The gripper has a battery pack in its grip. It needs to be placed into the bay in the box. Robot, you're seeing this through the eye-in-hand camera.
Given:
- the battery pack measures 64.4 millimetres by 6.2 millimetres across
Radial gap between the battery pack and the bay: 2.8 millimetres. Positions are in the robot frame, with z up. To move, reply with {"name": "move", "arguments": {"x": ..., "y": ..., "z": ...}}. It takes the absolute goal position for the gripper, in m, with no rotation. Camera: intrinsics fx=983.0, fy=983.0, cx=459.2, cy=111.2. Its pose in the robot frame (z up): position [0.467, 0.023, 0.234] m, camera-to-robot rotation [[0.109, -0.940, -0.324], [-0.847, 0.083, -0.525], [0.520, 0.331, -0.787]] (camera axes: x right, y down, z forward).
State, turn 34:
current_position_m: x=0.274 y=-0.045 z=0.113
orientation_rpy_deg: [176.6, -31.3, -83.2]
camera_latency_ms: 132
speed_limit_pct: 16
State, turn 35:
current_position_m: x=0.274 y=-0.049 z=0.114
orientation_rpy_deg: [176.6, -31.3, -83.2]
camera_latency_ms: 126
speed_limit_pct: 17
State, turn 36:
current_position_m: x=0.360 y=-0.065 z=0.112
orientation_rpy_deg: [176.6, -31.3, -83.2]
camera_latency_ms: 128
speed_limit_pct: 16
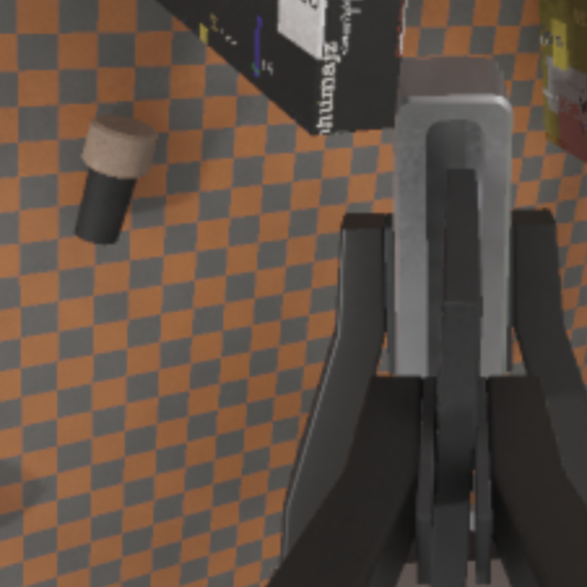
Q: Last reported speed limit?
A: 16%
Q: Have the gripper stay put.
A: {"name": "move", "arguments": {"x": 0.360, "y": -0.065, "z": 0.112}}
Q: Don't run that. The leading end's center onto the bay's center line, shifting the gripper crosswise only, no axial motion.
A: {"name": "move", "arguments": {"x": 0.367, "y": -0.064, "z": 0.112}}
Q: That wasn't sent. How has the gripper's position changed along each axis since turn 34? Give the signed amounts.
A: x=0.086 y=-0.020 z=-0.001
